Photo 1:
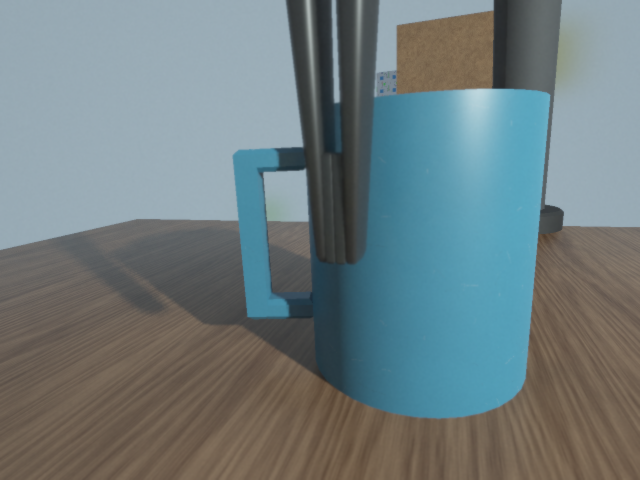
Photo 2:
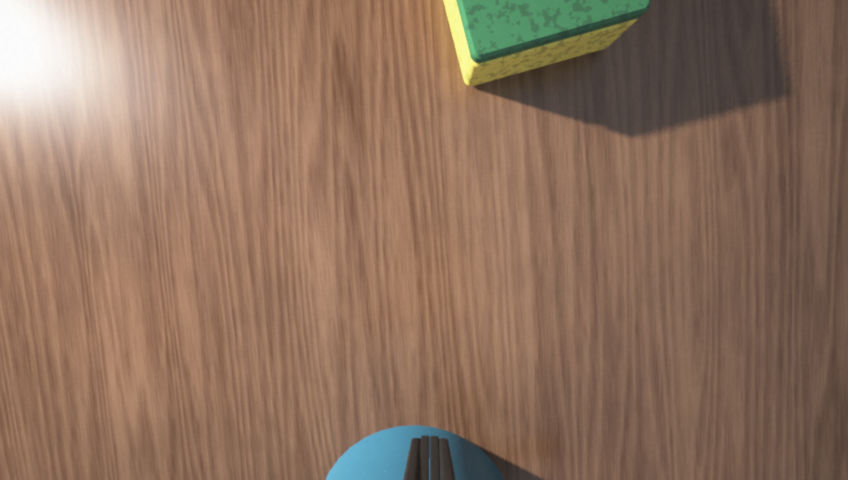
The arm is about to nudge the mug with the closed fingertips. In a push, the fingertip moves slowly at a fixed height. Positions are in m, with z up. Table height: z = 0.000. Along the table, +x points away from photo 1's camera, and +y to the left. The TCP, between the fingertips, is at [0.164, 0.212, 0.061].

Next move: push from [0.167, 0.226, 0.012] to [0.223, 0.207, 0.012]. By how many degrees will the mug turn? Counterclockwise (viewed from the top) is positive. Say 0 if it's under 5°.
-10
